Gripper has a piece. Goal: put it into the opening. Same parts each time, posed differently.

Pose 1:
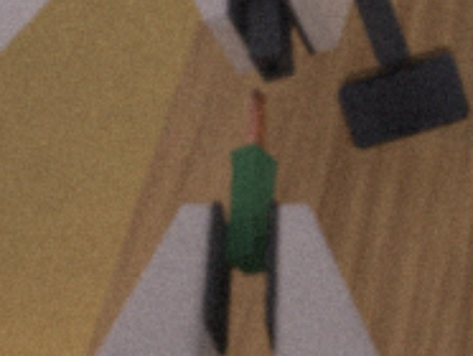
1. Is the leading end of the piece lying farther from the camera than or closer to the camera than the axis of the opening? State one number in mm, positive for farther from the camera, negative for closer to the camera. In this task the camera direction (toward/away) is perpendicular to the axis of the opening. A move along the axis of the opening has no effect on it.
4.3

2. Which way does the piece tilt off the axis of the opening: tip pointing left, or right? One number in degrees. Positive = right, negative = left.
4

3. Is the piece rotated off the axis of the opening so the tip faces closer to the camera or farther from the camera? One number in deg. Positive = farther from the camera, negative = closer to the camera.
-1
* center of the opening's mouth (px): [272, 67]

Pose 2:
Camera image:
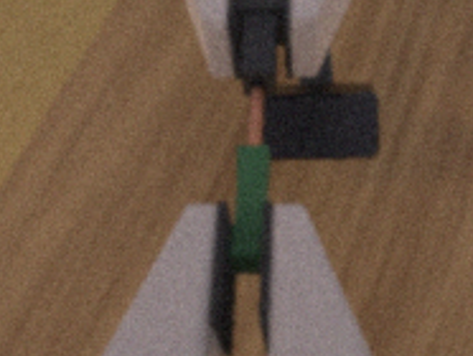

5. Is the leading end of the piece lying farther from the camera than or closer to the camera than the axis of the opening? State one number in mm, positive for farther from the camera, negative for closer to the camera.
0.0

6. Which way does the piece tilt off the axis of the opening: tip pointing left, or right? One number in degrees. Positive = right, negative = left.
0

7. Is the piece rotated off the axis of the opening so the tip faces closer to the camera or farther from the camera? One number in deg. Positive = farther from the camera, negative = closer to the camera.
0
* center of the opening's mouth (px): [258, 84]
